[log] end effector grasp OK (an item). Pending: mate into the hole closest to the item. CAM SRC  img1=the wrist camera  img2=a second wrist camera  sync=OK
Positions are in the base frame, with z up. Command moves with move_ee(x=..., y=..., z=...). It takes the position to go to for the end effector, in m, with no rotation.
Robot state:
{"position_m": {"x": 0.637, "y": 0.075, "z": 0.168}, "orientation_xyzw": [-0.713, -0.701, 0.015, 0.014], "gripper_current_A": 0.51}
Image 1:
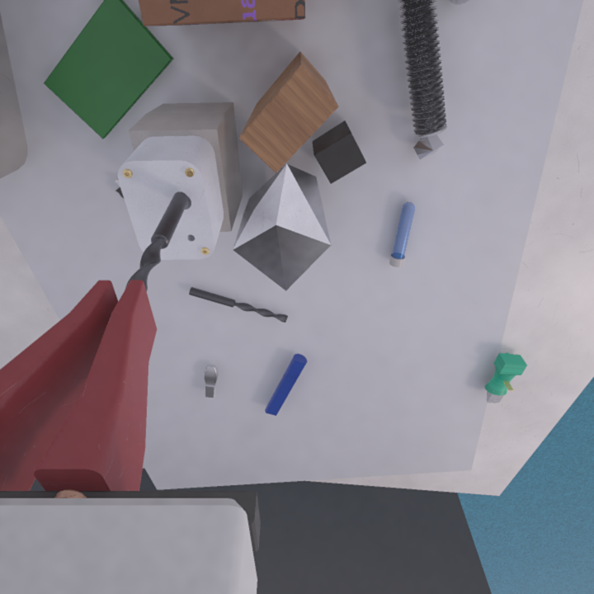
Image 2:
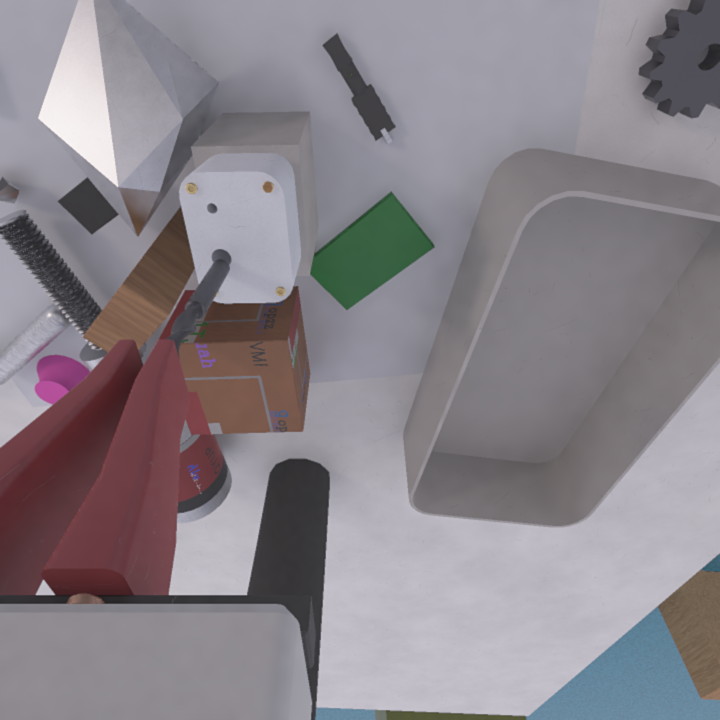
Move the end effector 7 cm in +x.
move_ee(x=0.707, y=0.075, z=0.168)
